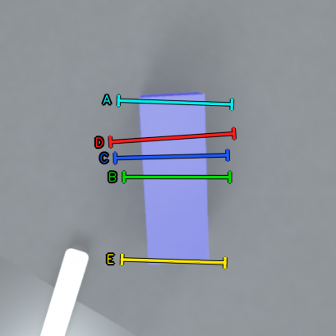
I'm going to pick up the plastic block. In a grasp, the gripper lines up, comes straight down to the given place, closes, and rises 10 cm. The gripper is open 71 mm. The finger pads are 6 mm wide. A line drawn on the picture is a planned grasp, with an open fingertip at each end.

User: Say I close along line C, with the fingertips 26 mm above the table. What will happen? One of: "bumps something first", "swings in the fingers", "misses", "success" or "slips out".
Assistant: success
